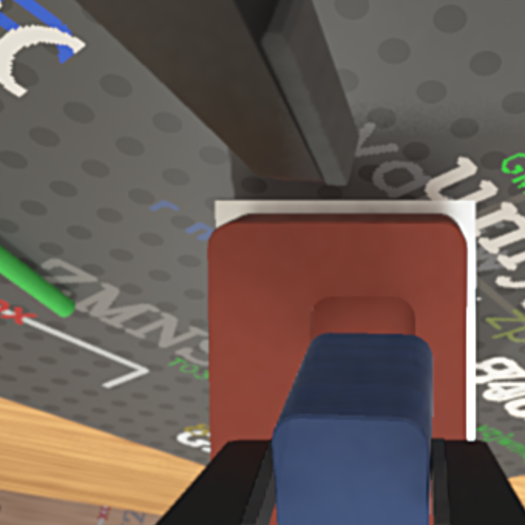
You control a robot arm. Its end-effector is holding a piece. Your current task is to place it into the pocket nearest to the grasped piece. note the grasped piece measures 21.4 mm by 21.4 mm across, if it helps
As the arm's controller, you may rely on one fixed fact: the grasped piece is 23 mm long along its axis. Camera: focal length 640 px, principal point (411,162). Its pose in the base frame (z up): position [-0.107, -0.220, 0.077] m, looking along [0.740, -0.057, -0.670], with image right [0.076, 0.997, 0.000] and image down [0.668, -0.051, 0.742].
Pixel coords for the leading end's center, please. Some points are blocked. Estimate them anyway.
(370,388)
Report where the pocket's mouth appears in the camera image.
(362,348)
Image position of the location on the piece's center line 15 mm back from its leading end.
(359,446)
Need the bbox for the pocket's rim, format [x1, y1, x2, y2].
[309, 296, 415, 400]
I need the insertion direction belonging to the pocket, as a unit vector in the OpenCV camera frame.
[0.00, -0.04, 1.00]
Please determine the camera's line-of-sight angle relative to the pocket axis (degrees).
19°
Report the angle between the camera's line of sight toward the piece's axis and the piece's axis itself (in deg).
33°
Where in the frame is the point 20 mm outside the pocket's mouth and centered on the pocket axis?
(354,385)
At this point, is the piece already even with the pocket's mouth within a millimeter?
No
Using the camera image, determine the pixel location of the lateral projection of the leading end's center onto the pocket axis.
(351,399)
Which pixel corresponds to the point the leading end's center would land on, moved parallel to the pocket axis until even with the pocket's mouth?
(378,340)
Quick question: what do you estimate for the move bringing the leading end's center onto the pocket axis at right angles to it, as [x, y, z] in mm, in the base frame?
[1.0, -3.5, 1.3]
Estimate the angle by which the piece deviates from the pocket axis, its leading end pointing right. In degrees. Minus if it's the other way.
1
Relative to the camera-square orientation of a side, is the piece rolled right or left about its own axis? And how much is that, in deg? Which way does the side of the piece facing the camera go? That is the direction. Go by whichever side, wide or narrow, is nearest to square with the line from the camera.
Left, 11°
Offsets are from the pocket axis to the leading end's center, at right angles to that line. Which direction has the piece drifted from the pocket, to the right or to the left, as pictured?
It has drifted to the right.
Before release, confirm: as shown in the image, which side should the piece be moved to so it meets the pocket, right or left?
Left
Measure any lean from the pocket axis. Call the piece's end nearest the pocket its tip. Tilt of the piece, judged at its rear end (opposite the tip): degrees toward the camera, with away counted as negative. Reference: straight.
-11°
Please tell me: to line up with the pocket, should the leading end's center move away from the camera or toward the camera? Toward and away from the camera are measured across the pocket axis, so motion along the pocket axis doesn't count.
Away
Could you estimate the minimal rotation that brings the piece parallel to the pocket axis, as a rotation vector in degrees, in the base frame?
[-3, -11, -2]
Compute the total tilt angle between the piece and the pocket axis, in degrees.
11°
